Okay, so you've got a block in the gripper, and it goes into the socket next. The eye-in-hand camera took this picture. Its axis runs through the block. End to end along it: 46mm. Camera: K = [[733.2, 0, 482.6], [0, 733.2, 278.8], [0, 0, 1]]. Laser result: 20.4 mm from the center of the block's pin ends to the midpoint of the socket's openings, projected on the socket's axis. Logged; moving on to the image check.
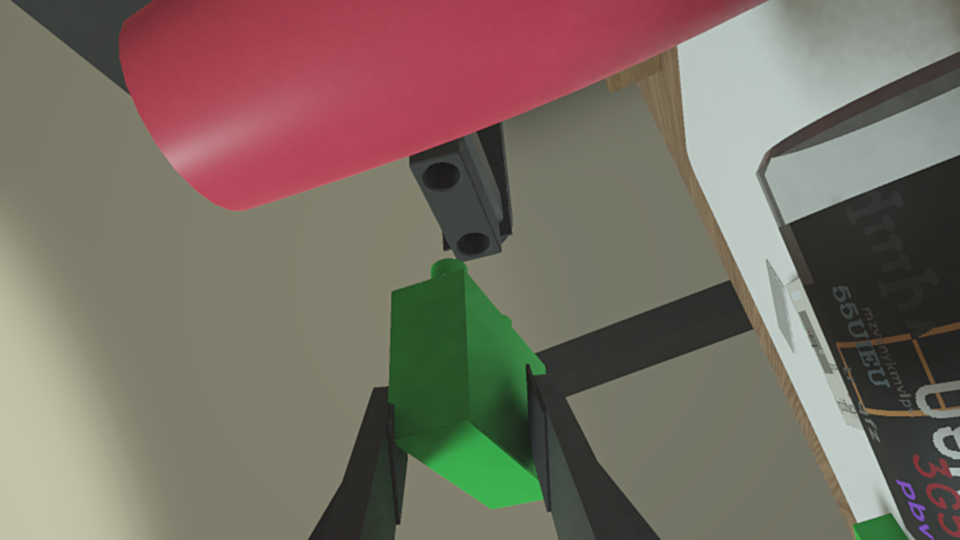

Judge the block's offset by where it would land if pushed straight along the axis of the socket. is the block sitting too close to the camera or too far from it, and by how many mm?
too far from the camera, 9 mm

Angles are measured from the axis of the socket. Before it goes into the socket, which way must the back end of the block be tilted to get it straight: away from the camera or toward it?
The back end must be tilted 2° toward the camera.

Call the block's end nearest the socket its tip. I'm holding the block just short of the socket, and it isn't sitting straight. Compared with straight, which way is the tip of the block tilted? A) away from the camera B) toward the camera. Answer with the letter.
B

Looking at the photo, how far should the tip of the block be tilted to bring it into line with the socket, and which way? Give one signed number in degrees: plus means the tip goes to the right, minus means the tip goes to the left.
-2°

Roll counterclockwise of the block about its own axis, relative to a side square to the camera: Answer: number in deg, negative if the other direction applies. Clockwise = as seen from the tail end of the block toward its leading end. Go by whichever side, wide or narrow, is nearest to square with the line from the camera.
23

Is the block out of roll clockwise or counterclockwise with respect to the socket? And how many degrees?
Counterclockwise, 9°

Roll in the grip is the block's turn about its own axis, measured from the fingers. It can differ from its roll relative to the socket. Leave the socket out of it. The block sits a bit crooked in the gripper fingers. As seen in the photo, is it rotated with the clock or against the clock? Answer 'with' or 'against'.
against

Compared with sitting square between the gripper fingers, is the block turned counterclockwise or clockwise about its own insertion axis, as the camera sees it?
Counterclockwise
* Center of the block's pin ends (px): [473, 295]
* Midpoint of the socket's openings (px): [459, 212]
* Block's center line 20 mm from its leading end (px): [476, 365]
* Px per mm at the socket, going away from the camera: 2.6
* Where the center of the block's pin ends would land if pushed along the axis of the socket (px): [467, 235]
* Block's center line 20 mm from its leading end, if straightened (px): [479, 363]
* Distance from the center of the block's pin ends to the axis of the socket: 9 mm
